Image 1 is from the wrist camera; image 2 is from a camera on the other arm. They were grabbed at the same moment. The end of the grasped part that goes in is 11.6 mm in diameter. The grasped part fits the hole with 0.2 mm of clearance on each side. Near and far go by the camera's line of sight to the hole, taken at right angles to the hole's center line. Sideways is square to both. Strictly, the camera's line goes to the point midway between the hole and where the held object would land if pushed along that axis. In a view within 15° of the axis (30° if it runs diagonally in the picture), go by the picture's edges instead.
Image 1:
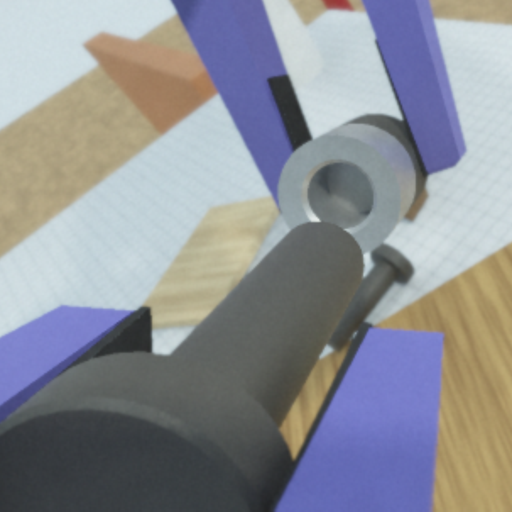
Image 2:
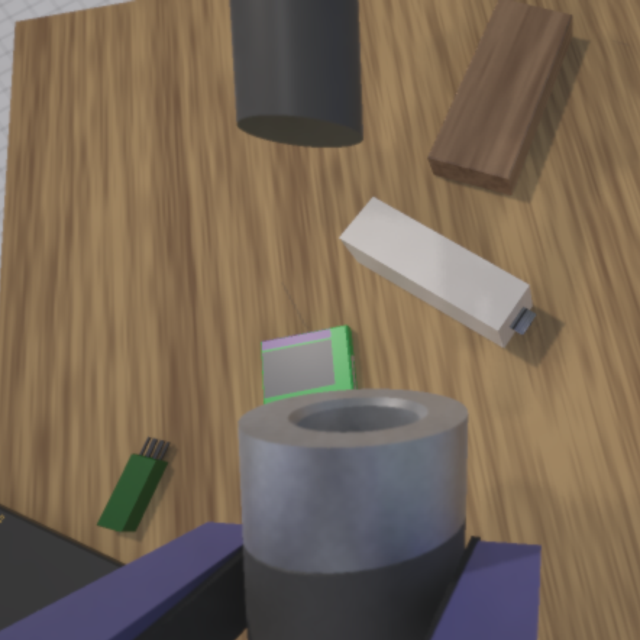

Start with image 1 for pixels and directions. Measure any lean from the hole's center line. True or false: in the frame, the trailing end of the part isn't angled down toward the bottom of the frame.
False

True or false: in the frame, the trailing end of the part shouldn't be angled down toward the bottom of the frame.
True

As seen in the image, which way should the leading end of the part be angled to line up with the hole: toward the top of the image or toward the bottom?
bottom

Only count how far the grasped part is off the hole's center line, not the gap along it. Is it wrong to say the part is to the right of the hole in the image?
No

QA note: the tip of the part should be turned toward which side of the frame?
Right

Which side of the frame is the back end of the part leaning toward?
Right
